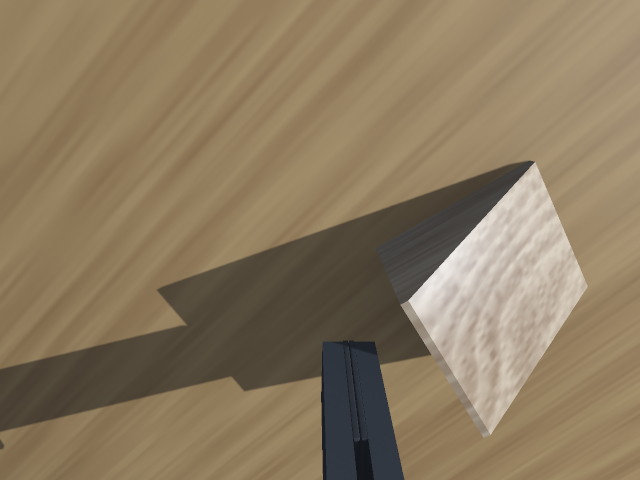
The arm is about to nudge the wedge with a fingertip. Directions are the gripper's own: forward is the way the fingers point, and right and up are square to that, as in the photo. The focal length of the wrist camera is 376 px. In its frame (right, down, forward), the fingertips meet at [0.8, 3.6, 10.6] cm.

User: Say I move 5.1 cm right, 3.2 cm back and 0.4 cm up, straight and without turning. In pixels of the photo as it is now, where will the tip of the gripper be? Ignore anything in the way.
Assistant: [607, 470]

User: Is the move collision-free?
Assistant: No.
